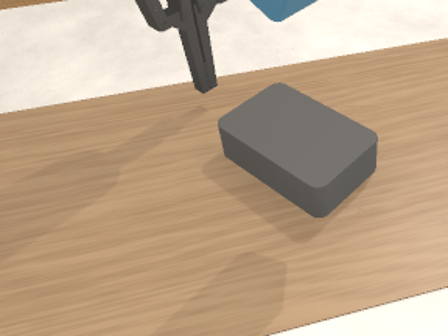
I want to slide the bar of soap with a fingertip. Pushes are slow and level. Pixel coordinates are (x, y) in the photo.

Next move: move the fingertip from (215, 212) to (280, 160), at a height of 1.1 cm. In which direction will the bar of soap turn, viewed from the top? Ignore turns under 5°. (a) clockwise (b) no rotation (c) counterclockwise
b
